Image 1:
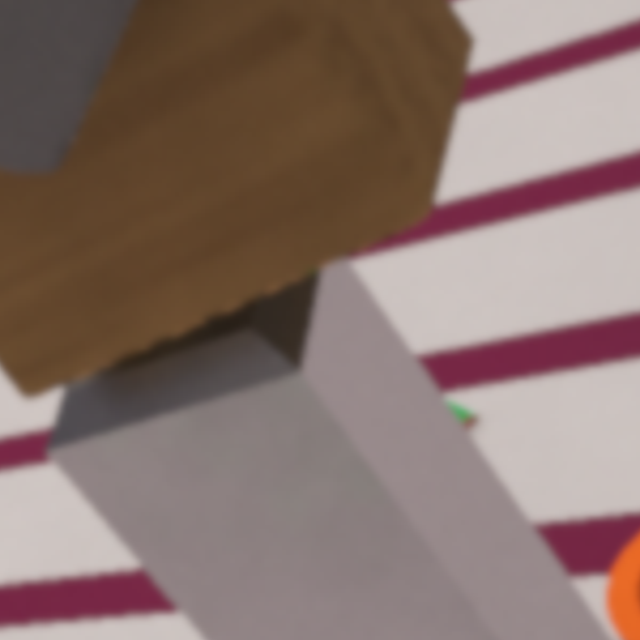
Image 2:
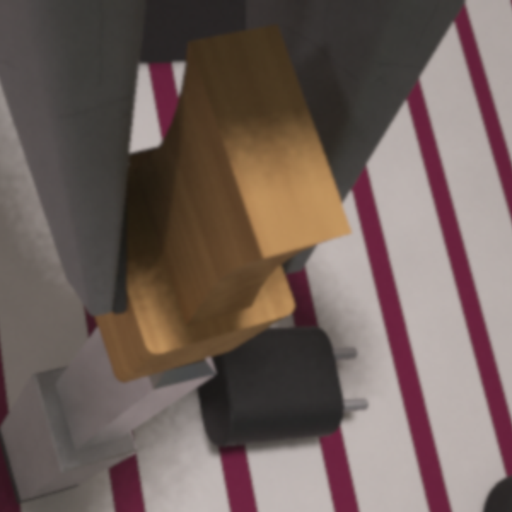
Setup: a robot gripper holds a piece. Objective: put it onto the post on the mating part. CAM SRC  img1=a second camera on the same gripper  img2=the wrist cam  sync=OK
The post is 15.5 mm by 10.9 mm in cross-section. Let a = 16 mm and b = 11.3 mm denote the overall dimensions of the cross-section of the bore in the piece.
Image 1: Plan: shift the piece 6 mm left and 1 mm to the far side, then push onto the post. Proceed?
No. Swing the piece's tail end 9.1 degrees to the near side, pivoting on its leading end. Roll it 2.2 degrees clockwise, as seen from its tail end. Then make that move, and guide it straight on.

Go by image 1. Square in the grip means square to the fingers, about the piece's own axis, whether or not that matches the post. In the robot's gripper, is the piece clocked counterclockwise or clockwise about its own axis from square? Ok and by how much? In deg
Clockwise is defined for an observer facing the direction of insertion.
2.3 degrees counterclockwise
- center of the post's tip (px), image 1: (165, 317)
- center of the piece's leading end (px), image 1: (248, 222)
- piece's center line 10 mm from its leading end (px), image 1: (137, 67)
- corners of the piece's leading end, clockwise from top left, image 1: (115, 224), (480, 35), (436, 219), (17, 409)
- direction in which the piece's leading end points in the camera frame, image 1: [0.61, 0.75, 0.25]
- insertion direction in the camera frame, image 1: [0.60, 0.69, 0.40]
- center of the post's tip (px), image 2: (174, 329)
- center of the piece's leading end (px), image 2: (152, 290)
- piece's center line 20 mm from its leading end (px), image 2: (190, 241)
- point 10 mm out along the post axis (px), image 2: (200, 304)
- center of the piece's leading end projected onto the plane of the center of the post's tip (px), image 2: (147, 296)
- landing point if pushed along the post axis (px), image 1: (270, 252)

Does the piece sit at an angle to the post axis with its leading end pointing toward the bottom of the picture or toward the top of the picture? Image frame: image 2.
up

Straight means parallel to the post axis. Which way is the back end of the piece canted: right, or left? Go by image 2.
It's canted left.

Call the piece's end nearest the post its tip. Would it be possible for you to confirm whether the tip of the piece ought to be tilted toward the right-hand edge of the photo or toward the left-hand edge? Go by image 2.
It ought to be tilted toward the left-hand edge.
